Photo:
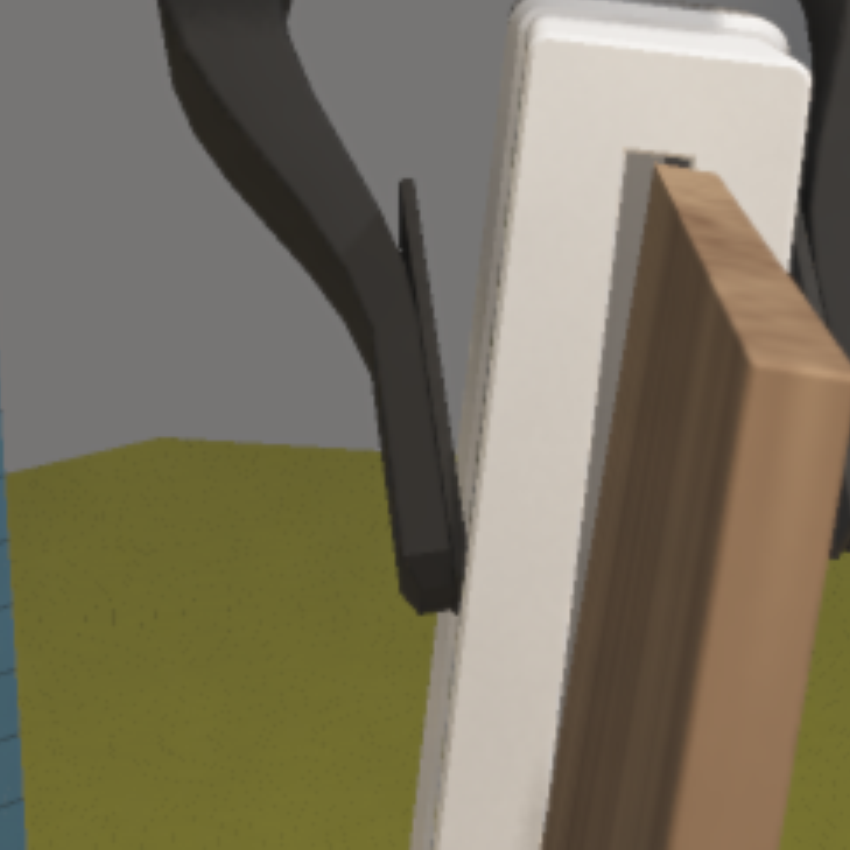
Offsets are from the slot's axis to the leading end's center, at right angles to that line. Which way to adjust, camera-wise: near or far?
Far.
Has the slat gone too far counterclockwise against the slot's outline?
No
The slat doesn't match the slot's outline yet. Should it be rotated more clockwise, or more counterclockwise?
It should be rotated more counterclockwise.
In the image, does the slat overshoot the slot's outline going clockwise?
Yes.
